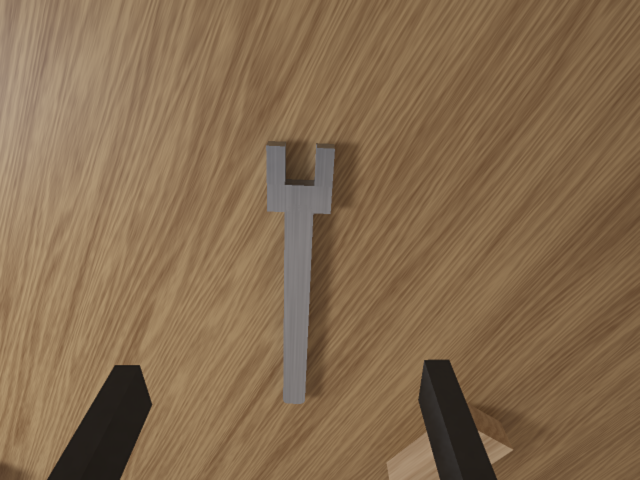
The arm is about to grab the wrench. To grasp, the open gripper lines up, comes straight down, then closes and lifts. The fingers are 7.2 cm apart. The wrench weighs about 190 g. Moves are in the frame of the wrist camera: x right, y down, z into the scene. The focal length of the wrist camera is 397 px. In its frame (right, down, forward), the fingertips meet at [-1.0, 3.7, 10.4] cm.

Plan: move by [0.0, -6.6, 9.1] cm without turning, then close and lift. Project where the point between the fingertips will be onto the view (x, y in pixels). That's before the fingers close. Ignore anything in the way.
[301, 180]

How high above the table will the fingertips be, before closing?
0.4 cm

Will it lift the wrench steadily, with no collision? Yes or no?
Yes
